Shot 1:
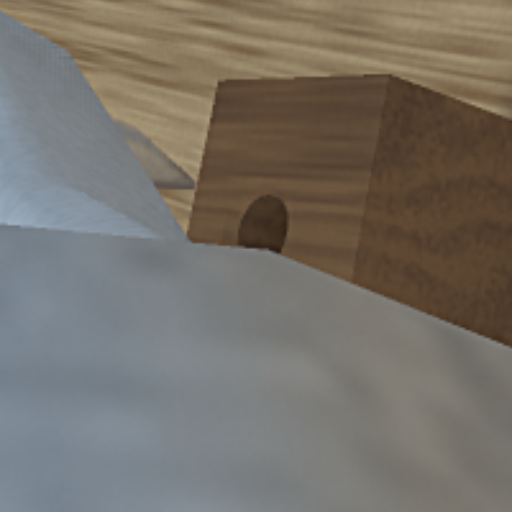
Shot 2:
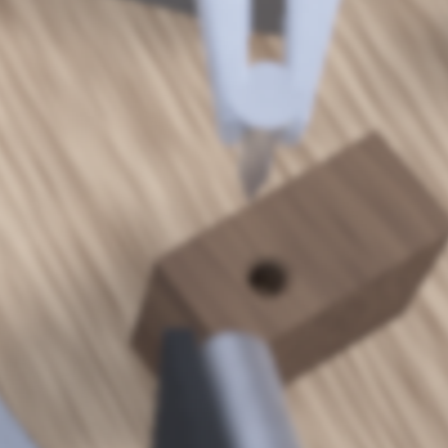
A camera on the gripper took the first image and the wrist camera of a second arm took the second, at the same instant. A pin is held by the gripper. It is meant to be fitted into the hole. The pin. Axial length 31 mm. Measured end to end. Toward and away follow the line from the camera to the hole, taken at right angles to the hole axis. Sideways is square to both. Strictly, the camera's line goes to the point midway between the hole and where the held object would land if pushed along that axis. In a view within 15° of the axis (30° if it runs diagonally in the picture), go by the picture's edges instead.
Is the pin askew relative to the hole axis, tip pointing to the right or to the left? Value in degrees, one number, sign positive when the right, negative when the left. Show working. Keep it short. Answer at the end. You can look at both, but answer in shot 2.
Tip at (248, 199)
30 mm back along its center line: (266, 98)
If it were straight, that would be at (285, 106)
The difference has a component of 20.5 px to the left
At about 6.33 px/mm, that's 20.5 / 6.33 = 3.2 mm
Its back end leans asin(3.2 / 30) = 6° that way, so its tip points to the right
So: 6
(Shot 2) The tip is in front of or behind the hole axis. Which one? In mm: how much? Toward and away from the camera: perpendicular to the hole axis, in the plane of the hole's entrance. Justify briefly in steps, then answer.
Shot 2: tip at (248, 199), hole at (268, 277)
Shot 1: tip at (192, 185), hole at (254, 230)
Let g be the gap along the axis, d the offset away from shot 2's camera, and s the offset to the right in shot 2
s ≈ -8.5 mm
In shot 2 it looks 11.0 mm out along the axis: 0.49 g + 0.87 d + 0.02 s = 11.0
In shot 1 it looks 5.9 mm out along the axis: 0.78 g - 0.4 d + 0.47 s = 5.9
Solving: g = 15.0 mm, d = 4.4 mm
So: behind, 4.4 mm
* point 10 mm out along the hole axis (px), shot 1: (170, 205)
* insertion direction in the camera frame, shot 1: [0.85, 0.29, 0.43]
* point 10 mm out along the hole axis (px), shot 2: (280, 251)
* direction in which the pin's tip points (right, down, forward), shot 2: [0.10, 0.40, 0.91]
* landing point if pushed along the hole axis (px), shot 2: (232, 240)
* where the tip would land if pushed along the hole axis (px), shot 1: (325, 225)
